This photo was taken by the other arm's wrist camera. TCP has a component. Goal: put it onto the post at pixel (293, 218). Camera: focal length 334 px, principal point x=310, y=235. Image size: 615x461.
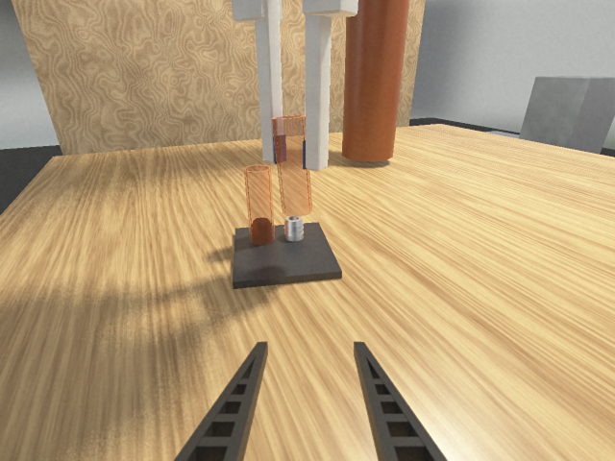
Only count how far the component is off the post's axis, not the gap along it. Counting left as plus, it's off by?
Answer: -2.6 mm
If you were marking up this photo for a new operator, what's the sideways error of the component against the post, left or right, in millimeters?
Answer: Right, 2.6 mm
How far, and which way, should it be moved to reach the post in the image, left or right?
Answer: 2.6 mm left
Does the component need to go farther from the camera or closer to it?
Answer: Farther from the camera, by 38.6 mm.
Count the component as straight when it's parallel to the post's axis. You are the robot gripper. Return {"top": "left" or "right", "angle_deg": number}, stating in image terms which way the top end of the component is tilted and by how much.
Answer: {"top": "left", "angle_deg": 4}
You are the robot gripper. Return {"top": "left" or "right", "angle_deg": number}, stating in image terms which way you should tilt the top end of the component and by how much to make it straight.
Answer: {"top": "right", "angle_deg": 4}
